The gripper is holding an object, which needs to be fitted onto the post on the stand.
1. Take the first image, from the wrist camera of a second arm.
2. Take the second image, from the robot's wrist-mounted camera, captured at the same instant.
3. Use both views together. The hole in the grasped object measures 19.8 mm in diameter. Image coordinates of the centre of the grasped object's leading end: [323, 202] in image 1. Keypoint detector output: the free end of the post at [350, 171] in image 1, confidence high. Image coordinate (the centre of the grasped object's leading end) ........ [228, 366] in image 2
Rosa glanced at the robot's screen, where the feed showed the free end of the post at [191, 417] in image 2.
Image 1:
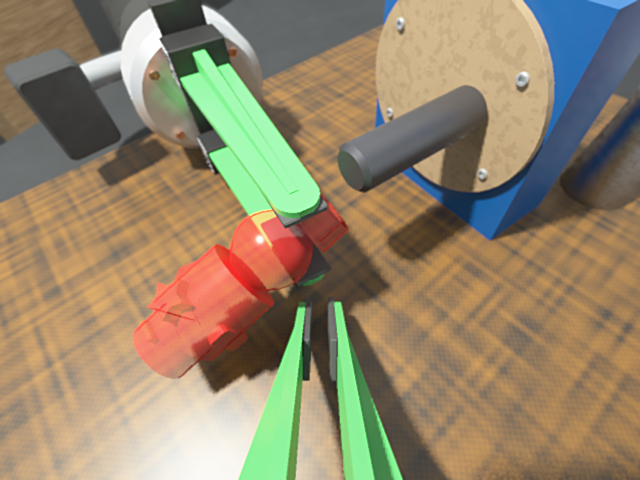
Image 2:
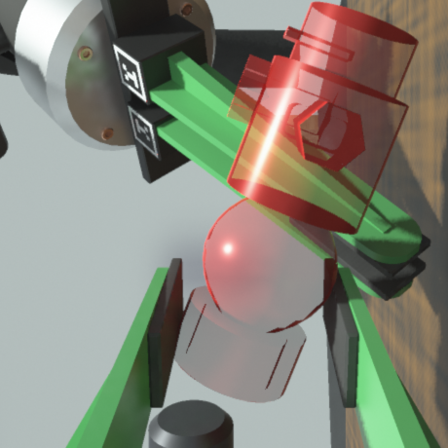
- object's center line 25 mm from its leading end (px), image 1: [273, 248]
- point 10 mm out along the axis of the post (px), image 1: [327, 183]
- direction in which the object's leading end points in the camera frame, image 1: [0.74, -0.68, 0.01]
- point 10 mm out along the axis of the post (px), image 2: [190, 374]
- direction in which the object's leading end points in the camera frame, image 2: [-0.36, 0.93, 0.10]
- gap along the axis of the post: 12.0 mm
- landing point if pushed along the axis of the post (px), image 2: [228, 416]
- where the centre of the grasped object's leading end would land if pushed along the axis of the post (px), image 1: [349, 188]
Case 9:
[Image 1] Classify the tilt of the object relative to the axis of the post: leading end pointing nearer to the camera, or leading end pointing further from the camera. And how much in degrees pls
16 deg nearer
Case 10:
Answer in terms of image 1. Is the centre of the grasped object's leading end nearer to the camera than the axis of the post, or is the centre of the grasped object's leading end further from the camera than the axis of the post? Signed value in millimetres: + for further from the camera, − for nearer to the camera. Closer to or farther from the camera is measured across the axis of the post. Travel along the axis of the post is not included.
6.4
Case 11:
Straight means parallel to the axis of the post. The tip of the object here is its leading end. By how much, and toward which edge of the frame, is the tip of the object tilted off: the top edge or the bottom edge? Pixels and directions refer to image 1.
14° toward the top edge
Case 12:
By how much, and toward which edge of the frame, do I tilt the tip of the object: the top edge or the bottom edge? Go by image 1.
14° toward the bottom edge
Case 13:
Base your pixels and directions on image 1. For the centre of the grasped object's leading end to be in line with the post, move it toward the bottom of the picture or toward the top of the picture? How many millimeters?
5.4 mm up
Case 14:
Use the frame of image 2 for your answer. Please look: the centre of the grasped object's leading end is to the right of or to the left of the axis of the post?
right
